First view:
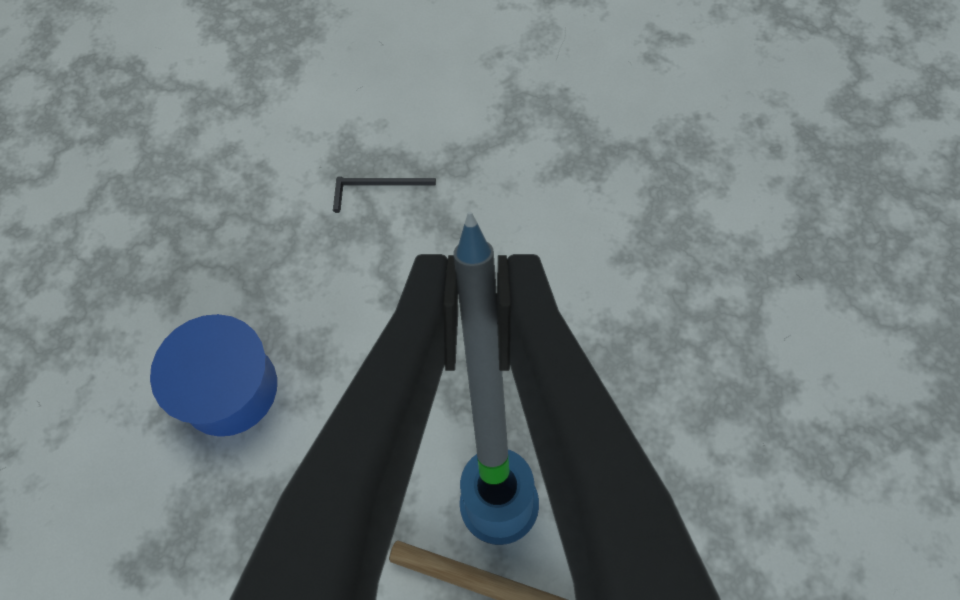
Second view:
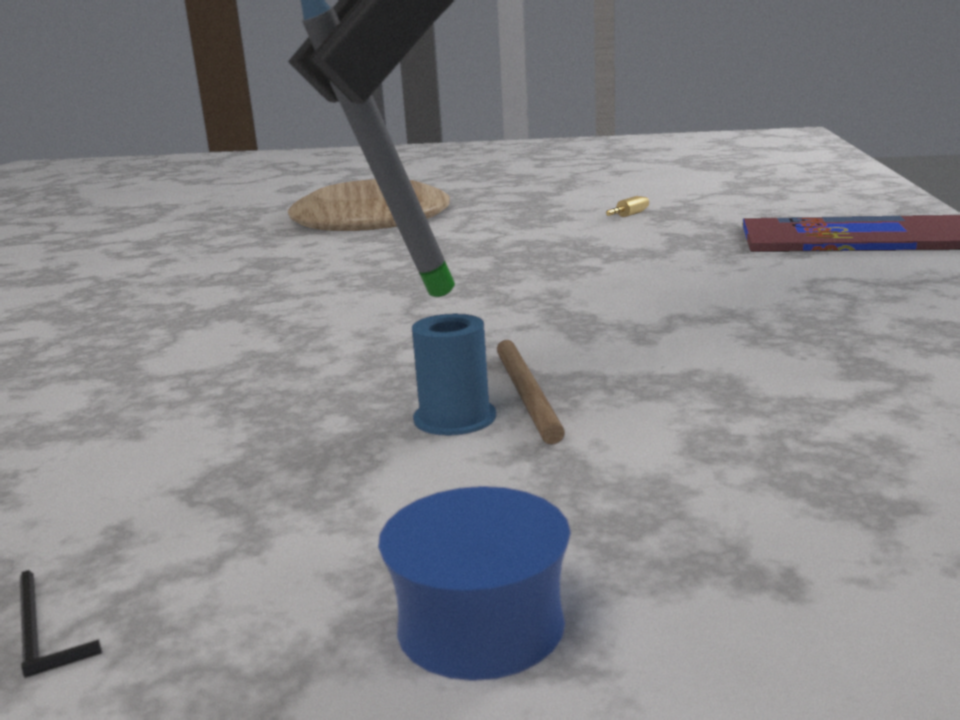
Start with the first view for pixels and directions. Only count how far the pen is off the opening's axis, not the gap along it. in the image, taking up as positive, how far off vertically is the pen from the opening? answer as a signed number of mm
+0.9 mm
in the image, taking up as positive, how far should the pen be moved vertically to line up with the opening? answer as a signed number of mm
-0.9 mm
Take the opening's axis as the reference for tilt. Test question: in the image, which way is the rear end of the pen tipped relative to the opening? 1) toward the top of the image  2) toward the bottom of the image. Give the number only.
1
